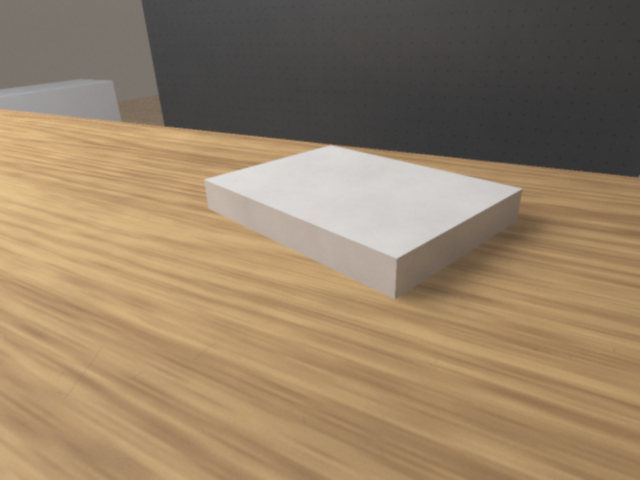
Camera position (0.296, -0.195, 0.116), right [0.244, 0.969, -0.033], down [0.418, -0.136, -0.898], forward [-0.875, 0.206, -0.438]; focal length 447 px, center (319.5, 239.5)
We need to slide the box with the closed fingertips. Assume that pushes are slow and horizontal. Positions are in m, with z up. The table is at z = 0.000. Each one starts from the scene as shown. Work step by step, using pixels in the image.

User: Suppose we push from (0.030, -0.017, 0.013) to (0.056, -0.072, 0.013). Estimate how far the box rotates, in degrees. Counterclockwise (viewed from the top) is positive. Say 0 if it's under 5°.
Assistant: Center of mass: (353, 199)
Path: (477, 178) to (421, 200)
Looking along the push, its line passes 0.036 m left of the center of mass.
Pushing on the left turns it clockwise.
Answer: -18

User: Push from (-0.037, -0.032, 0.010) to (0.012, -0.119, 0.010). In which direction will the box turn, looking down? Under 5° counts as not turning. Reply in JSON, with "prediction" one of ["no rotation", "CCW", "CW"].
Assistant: Center of mass: (353, 199)
Path: (416, 160) to (330, 190)
Looking along the push, its line passes 0.024 m right of the center of mass.
Pushing on the right turns it counterclockwise.
Answer: {"prediction": "CCW"}

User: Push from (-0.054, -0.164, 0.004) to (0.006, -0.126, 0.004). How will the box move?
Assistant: Center of mass: (353, 199)
Path: (255, 178) to (319, 197)
Looking along the push, its line passes 0.002 m left of the center of mass.
That leaves almost no lever to turn it.
Answer: It slides along with almost no turn.
